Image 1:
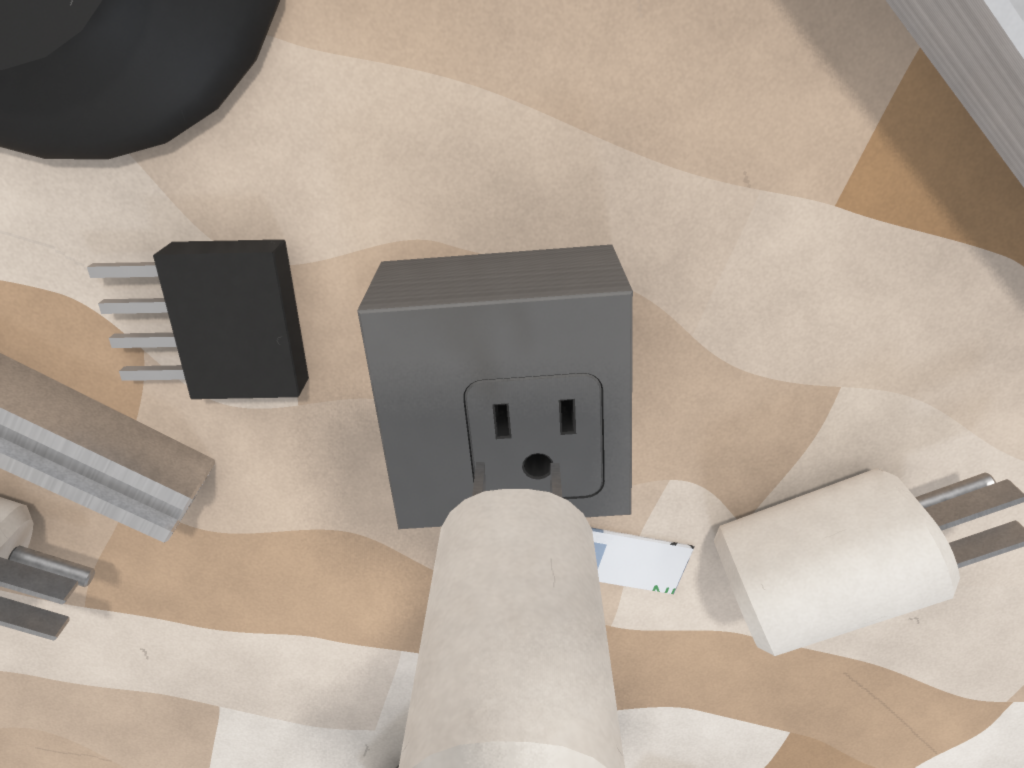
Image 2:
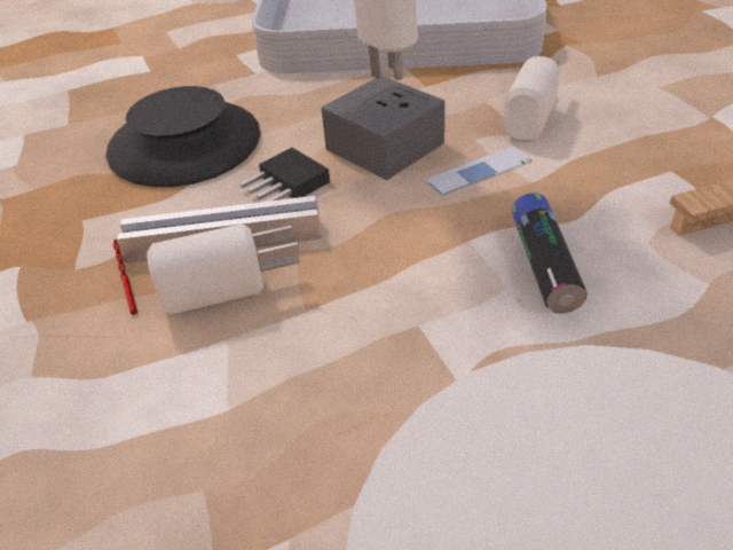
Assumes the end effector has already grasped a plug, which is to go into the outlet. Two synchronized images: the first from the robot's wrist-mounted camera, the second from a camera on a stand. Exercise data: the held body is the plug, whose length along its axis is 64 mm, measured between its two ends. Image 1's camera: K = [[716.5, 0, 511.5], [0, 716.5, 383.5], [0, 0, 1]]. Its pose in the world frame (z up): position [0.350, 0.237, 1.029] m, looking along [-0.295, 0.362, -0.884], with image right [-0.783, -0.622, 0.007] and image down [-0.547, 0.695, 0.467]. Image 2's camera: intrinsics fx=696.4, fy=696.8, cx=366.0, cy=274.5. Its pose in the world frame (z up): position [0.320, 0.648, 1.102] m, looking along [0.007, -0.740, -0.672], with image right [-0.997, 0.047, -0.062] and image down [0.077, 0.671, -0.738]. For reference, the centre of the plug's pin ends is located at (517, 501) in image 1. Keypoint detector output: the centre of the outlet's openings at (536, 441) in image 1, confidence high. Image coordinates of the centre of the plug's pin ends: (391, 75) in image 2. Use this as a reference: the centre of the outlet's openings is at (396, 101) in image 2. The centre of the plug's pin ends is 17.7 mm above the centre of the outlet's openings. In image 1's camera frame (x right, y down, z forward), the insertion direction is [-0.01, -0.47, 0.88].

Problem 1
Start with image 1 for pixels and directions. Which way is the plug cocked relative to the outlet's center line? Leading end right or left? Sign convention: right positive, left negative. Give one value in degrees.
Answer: +1
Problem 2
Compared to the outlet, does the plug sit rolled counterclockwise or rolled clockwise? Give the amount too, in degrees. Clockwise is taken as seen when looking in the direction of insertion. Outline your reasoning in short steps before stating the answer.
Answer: Across its leading end, its midline runs from (477, 501) to (558, 502)
Matched to the outlet, that would run from (477, 503) to (558, 499)
So it's rolled about 4° clockwise
=> Clockwise, 4°
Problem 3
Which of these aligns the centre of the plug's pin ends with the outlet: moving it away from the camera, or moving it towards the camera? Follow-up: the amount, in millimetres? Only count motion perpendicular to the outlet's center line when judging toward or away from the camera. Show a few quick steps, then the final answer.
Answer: Image 1: leading end at (517, 501), outlet at (536, 441)
Image 2: leading end at (391, 75), outlet at (396, 101)
Let g be the gap along the axis, d the offset away from image 1's camera, and s the offset to the right in image 1
s ≈ -4.0 mm
In image 1 it looks 10.3 mm out along the axis: 0.54 g + 0.84 d + 0.02 s = 10.3
In image 2 it looks 13.8 mm out along the axis: 0.88 g - 0.34 d + 0.33 s = 13.8
Solving: g = 17.6 mm, d = 1.1 mm
=> Towards, 1.1 mm
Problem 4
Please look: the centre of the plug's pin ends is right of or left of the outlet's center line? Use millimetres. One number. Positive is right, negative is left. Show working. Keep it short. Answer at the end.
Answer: Leading end at (517, 501), outlet at (536, 441)
Gap along the axis ≈ 17.7 mm
Pushed straight in, it lands at (516, 447)
Its miss has a component of 20.1 px left
Scale that way ≈ 5.07 px/mm
Offset = 20.1 / 5.07 = 4.0 mm
=> -4.0
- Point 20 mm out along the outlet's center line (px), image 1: (540, 504)
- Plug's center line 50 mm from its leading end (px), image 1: (513, 756)
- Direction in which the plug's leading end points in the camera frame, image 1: [0.02, -0.42, 0.91]
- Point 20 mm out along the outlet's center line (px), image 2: (395, 68)
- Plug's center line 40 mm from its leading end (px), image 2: (384, 1)
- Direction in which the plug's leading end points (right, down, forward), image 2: [0.11, 0.75, 0.65]
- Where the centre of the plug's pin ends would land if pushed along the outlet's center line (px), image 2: (392, 105)
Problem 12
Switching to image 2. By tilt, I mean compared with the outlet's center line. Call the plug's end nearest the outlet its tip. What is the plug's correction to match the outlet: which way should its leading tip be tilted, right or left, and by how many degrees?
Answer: Left, 3 degrees
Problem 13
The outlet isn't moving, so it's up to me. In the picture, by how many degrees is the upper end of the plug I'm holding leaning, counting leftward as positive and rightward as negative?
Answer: 3°
